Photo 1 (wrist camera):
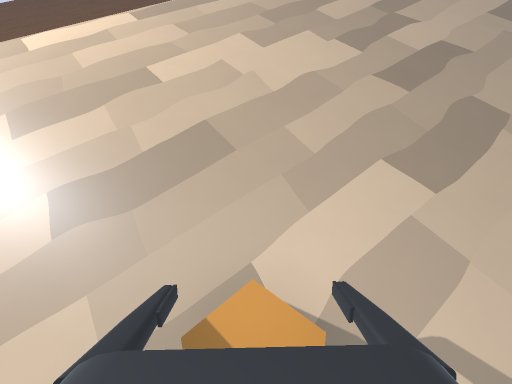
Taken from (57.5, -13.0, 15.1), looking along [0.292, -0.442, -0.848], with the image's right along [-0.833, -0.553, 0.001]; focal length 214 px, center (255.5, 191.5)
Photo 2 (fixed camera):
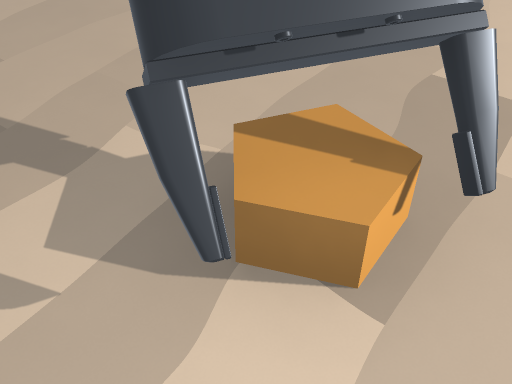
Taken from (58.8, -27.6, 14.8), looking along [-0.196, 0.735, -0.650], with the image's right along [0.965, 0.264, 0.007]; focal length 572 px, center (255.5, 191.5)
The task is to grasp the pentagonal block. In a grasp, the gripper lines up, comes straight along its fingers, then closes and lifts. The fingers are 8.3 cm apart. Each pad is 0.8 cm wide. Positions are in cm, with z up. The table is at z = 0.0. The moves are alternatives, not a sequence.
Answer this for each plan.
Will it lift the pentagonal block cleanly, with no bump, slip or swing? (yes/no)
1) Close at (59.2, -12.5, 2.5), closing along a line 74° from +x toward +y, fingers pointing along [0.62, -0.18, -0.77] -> yes
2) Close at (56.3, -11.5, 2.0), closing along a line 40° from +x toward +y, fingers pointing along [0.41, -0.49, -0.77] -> yes
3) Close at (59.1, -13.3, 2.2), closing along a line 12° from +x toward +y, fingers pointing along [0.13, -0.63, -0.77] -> no
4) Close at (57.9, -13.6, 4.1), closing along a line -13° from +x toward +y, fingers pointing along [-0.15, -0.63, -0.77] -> no
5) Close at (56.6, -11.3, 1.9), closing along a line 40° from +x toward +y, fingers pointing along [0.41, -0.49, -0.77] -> yes
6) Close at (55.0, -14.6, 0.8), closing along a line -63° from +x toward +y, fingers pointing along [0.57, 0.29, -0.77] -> no
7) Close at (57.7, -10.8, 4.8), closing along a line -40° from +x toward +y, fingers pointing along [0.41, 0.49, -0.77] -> no
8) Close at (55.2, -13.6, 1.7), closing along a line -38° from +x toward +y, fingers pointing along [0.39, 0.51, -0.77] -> no
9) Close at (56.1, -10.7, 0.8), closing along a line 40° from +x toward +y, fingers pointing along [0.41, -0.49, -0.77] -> yes
